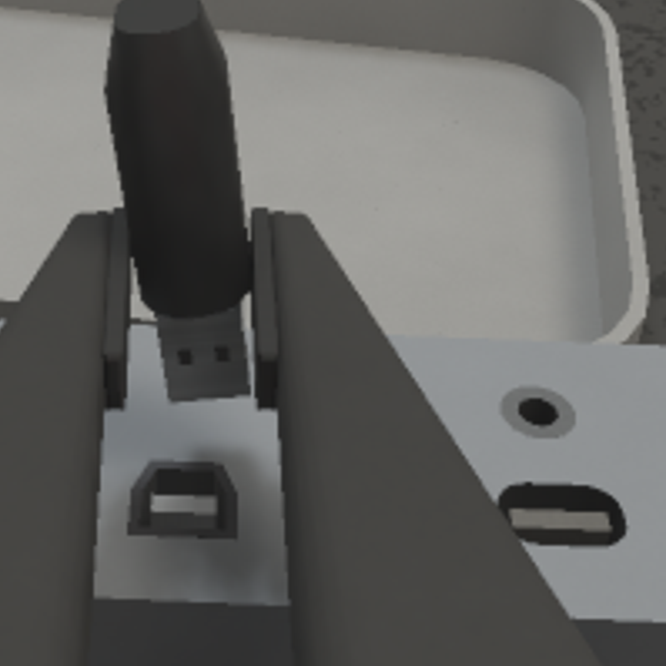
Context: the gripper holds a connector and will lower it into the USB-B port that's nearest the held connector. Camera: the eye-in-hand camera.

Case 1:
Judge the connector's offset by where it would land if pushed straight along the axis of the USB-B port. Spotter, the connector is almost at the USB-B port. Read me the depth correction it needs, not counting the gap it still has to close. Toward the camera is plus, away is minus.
+6.8 mm
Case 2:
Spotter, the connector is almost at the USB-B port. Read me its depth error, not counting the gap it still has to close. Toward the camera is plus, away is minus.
-6.8 mm
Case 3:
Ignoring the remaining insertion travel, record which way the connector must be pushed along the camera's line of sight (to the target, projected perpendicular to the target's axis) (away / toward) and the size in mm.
Toward, 6.8 mm
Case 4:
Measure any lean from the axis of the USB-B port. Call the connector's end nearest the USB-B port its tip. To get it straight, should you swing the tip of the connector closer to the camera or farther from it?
farther
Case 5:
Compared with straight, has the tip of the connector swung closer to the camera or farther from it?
closer
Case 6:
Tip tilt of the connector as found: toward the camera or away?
As found, the tip is tilted 2.6° toward the camera.
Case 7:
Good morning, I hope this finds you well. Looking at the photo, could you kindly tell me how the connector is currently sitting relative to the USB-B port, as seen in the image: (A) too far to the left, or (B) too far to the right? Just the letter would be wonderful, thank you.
B
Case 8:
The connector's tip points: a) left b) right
b
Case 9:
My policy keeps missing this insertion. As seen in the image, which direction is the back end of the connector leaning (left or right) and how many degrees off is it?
Left, 8.0 degrees
